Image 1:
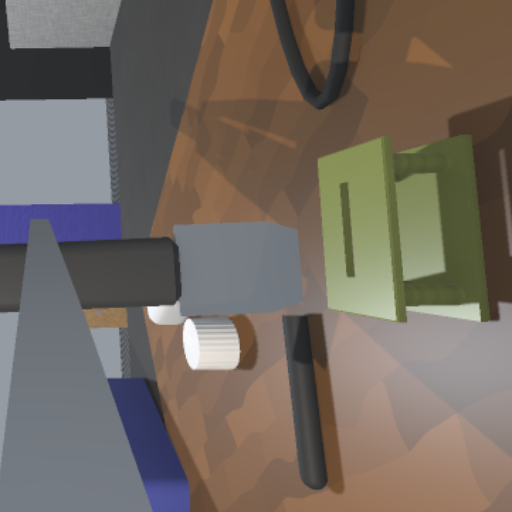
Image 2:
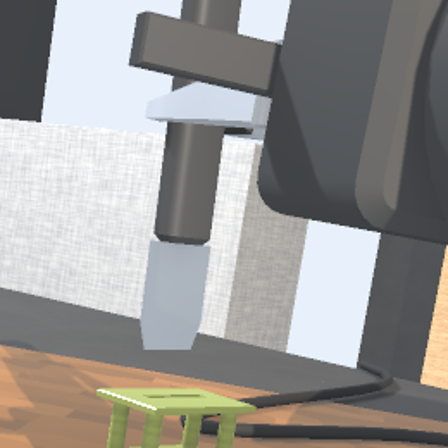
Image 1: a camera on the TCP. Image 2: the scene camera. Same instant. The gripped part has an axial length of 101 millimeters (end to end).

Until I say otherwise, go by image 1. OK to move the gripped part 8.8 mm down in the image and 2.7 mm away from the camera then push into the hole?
No. That move goes the wrong way. Shift the gripped part 8.8 mm up in the image and 2.7 mm away from the camera. Then guide it straight in.
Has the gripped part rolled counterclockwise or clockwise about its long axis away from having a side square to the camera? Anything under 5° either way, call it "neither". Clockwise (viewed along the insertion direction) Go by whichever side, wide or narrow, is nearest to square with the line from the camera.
neither
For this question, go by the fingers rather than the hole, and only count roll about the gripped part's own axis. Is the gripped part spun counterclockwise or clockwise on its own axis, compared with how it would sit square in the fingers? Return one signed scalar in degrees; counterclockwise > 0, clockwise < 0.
+23
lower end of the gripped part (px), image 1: [299, 265]
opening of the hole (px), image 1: [347, 229]
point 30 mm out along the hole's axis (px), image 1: [231, 231]
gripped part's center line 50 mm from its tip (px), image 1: [100, 273]
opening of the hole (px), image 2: [175, 396]
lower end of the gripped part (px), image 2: [167, 349]
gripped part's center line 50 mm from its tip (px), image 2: [189, 175]
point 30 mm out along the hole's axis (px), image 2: [190, 296]
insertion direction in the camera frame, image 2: [-0.15, 0.98, 0.15]
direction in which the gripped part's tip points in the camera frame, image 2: [-0.12, 0.98, 0.16]
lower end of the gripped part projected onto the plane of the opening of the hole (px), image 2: [160, 398]
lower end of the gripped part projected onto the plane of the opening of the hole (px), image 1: [357, 264]
